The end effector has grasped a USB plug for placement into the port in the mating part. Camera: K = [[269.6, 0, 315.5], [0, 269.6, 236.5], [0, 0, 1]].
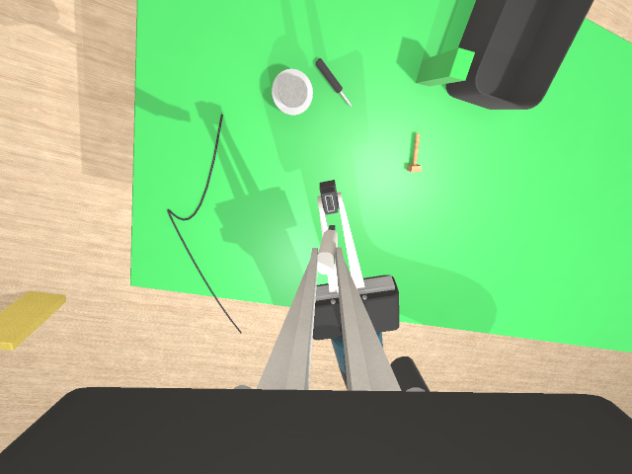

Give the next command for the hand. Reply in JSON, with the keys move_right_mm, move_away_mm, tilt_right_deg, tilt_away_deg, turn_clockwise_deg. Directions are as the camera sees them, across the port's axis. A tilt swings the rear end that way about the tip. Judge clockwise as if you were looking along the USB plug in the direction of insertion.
{"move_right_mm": -0.3, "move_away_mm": -14.5, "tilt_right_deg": 7, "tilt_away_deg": 2, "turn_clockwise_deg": -10}
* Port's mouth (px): (329, 203)
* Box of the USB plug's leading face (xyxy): [329, 225, 335, 240]
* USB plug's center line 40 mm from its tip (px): (326, 258)
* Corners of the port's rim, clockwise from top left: (325, 196), (331, 195), (334, 210), (328, 211)
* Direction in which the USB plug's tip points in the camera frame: [0.15, -0.42, 0.90]
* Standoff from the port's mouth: 24 mm
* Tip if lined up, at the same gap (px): (330, 214)
